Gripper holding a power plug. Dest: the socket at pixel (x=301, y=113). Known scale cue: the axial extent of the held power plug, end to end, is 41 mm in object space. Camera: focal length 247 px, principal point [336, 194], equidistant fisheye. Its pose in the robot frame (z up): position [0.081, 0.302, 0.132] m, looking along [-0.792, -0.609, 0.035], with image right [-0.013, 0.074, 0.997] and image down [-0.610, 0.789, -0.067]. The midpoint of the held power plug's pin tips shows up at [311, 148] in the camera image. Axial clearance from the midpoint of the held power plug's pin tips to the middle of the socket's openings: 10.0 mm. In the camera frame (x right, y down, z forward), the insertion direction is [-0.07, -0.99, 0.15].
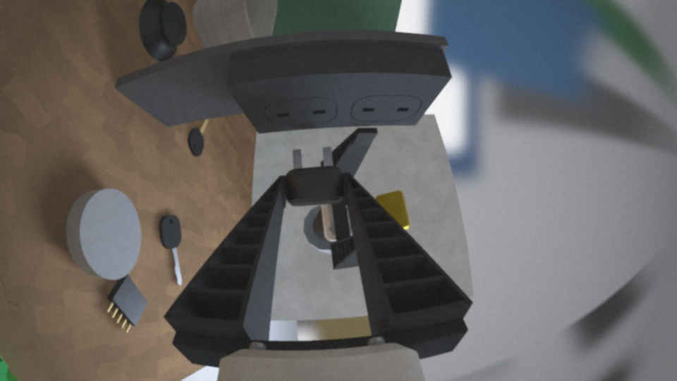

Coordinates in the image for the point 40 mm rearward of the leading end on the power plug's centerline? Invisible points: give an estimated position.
[316, 202]

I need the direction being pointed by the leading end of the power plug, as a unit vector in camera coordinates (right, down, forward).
[-0.09, -0.98, 0.15]

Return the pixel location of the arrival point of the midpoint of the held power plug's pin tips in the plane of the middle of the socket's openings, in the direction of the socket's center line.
[311, 136]

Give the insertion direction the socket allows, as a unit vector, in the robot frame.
[0.48, -0.87, 0.00]

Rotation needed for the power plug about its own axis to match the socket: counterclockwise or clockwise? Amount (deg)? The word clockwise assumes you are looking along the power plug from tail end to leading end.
Counterclockwise, 2°

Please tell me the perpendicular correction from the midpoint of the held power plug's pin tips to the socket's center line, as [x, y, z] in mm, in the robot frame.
[33.4, 18.5, -3.4]

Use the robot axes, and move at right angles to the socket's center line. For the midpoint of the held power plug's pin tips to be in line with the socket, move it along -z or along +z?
-z

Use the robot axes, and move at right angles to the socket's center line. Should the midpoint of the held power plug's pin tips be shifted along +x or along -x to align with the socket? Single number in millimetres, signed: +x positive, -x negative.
33.4

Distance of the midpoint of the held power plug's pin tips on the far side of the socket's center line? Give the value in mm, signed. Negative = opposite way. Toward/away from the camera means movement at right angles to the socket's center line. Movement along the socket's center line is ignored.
37.8
